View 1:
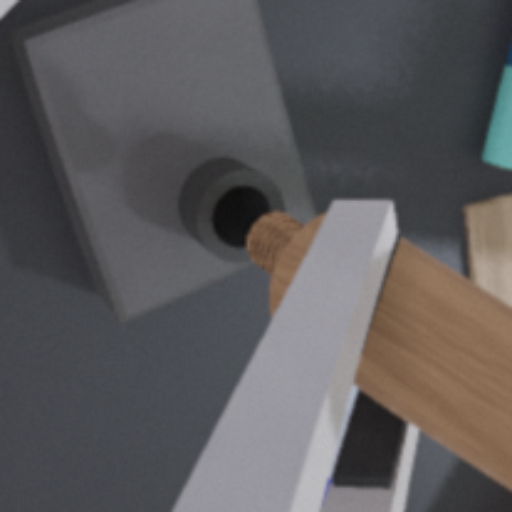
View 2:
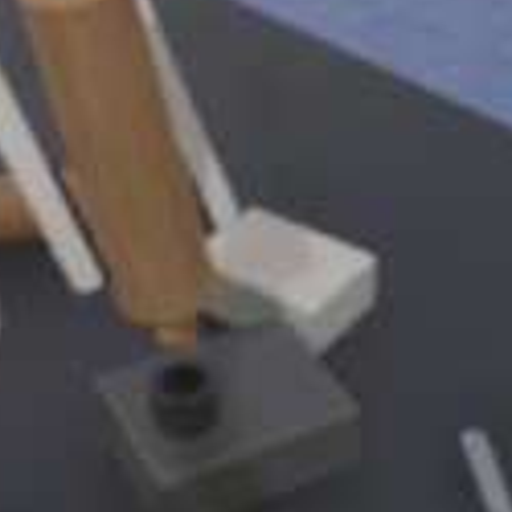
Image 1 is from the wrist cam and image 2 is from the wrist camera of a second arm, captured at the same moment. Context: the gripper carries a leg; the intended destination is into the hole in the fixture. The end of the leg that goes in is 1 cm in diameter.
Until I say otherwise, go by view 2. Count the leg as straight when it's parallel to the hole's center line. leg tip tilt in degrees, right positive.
7.9
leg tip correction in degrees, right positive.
-7.9
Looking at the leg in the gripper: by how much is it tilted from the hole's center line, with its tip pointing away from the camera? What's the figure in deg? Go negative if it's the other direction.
12.5
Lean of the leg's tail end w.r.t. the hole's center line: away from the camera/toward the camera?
Toward
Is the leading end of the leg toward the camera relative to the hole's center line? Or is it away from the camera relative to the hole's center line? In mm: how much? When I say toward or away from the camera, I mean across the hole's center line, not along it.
0 mm
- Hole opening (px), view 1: (241, 216)
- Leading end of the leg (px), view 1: (270, 238)
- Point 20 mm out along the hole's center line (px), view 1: (282, 244)
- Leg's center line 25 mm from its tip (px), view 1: (358, 298)
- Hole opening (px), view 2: (182, 380)
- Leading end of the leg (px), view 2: (179, 330)
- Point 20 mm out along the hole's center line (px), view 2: (178, 315)
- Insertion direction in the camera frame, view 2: [0.00, 0.77, 0.64]
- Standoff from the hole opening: 15 mm
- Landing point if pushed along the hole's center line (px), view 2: (182, 379)
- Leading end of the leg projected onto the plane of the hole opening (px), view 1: (240, 217)
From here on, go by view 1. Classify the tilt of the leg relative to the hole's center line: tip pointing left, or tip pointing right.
Left
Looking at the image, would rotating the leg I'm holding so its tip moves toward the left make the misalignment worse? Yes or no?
Yes
